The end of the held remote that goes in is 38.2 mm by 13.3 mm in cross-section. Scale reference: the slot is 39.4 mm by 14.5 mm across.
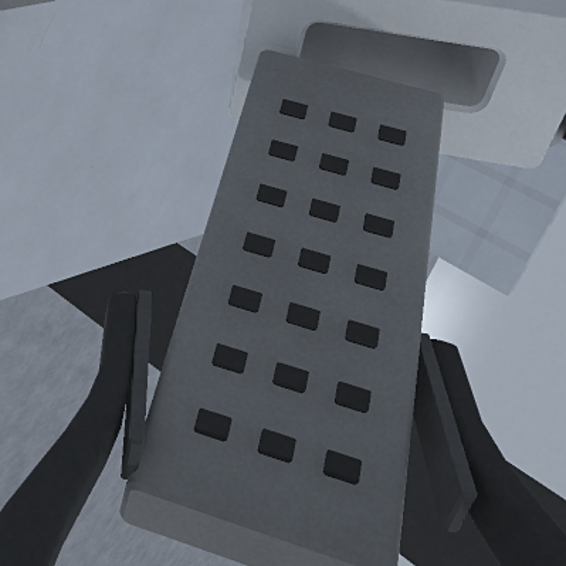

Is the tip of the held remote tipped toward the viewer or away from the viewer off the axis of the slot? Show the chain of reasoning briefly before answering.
Tip at [344, 92]
50 mm back along its center line: [307, 271]
If it were straight, that would be at [350, 256]
The difference has a component of 16.7 px away from the viewer
At about 4.18 px/mm, that's 16.7 / 4.18 = 4.0 mm
Its rear end leans asin(4.0 / 50) = 5° that way, so its tip points toward the viewer
Answer: toward
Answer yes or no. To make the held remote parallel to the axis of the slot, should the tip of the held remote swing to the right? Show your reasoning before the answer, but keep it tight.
Tip at [344, 92]
50 mm back along its center line: [307, 271]
If it were straight, that would be at [350, 256]
The difference has a component of 45.6 px to the left
At about 5.93 px/mm, that's 45.6 / 5.93 = 7.7 mm
Its rear end leans asin(7.7 / 50) = 9° that way, so its tip points to the right
Answer: no
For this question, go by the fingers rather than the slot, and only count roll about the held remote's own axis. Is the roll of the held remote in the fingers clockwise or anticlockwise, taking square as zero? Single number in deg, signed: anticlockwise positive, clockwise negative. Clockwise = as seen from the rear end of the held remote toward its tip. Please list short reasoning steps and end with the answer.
Across its tip, its midline runs from [258, 70] to [432, 115]
Square in the fingers, that would run from [259, 69] to [431, 116]
So it's rolled about 1° anticlockwise
Answer: 1
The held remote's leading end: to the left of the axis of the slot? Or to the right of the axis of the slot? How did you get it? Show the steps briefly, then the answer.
Tip at [344, 92], slot at [395, 67]
Gap along the axis ≈ 5.2 mm
Pushed straight in, it lands at [343, 79]
Its miss has a component of 52.3 px to the left
Scale that way ≈ 4.95 px/mm
Offset = 52.3 / 4.95 = 10.6 mm
Answer: left
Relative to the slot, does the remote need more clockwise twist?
No.
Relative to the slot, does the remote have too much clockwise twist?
Yes.
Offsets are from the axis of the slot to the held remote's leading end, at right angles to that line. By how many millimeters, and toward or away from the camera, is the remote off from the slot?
1.6 mm away from the camera.
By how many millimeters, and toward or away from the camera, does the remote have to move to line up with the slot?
1.6 mm toward the camera.
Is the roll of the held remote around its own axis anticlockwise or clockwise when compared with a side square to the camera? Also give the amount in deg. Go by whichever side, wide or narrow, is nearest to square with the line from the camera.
clockwise, 7°
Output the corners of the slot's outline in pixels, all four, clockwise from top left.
[308, 23], [504, 53], [479, 110], [293, 80]
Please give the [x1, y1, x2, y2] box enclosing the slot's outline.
[293, 23, 504, 110]
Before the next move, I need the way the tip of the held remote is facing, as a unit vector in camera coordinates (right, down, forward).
[0.32, -0.69, 0.65]
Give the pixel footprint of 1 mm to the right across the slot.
5.0
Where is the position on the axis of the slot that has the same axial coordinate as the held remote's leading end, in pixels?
[396, 81]
